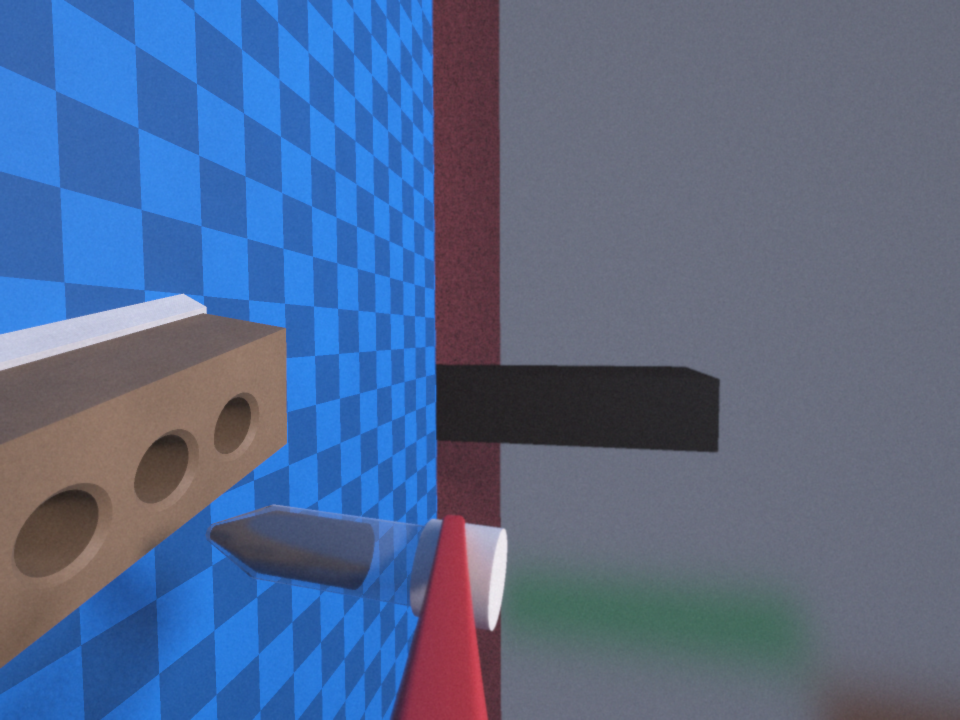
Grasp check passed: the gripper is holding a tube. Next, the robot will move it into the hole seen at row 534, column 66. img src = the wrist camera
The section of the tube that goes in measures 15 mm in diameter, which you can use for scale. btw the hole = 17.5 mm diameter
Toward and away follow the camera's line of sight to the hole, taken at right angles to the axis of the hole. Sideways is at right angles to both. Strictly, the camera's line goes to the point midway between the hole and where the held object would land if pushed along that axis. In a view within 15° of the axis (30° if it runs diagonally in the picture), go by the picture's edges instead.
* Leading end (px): [212, 532]
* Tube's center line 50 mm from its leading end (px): [429, 566]
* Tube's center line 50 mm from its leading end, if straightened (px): [430, 588]
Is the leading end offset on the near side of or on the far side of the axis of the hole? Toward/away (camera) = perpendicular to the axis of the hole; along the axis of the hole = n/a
Far side
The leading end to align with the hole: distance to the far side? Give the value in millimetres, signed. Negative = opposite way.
-9.2
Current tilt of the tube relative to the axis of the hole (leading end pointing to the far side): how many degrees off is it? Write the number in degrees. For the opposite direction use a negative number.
5.6
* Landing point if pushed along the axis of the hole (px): [117, 508]
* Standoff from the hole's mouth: 24.1 mm
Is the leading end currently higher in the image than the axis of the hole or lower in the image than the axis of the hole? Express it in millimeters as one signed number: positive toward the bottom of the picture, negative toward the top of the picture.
-7.4
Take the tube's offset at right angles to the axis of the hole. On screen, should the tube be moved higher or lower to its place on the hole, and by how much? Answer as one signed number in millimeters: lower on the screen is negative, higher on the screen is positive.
-7.4 mm
